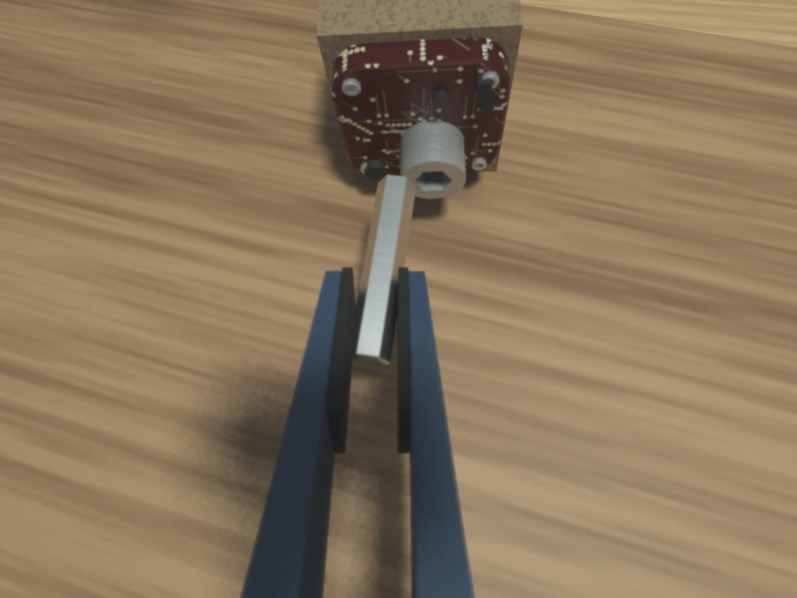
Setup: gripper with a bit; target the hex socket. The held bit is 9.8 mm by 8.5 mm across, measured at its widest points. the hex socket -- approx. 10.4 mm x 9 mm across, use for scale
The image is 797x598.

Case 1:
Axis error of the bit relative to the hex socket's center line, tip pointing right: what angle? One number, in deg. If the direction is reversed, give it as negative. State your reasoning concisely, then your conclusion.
Tip at (397, 183)
30 mm back along its center line: (379, 291)
If it were straight, that would be at (396, 292)
The difference has a component of 17.2 px left
At about 4.24 px/mm, that's 17.2 / 4.24 = 4.1 mm
Its tail end leans asin(4.1 / 30) = 8° that way, so its tip points right
So: 8
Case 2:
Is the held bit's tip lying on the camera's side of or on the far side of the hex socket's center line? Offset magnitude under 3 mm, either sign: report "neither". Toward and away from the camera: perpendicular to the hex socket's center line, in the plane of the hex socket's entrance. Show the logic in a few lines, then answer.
Tip at (397, 183), hex socket at (433, 181)
Gap along the axis ≈ 5.0 mm
Pushed straight in, it lands at (397, 167)
Its miss has a component of 15.0 px towards the camera
Scale that way ≈ 2.2 px/mm
Offset = 15.0 / 2.2 = 6.8 mm
So: camera's side
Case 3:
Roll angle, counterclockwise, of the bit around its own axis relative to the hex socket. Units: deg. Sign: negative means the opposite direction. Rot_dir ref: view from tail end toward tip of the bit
-4
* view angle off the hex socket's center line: 56°
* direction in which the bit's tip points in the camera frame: [0.14, -0.93, 0.35]
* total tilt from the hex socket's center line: 8°
